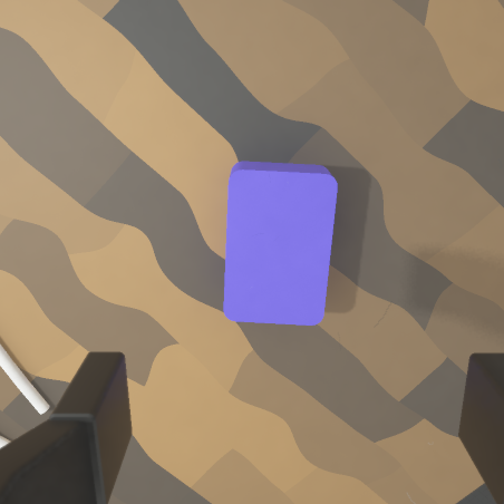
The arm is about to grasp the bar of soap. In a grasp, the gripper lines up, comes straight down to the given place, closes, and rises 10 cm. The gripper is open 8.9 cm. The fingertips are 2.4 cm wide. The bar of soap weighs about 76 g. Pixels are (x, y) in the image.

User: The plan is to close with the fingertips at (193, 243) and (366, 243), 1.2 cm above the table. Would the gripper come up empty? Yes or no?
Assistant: No
